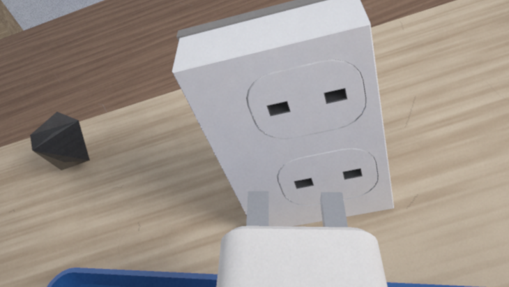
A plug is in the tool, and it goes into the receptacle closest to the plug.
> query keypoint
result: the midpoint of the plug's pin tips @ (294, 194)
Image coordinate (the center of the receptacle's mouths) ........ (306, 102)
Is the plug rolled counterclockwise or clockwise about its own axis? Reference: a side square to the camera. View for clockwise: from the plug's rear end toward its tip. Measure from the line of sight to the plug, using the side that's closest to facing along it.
clockwise
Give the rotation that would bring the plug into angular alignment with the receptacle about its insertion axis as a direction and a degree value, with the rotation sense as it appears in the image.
anticlockwise 16 deg
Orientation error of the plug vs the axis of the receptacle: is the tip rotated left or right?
right
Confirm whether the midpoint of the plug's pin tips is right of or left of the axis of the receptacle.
left
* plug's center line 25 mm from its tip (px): (299, 275)
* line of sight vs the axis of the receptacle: 42°
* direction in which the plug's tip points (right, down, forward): [0.02, -0.64, 0.77]
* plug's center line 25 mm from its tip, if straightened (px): (303, 275)
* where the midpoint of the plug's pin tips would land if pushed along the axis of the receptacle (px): (285, 104)
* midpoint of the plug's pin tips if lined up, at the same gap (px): (321, 191)
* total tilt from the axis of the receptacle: 2°
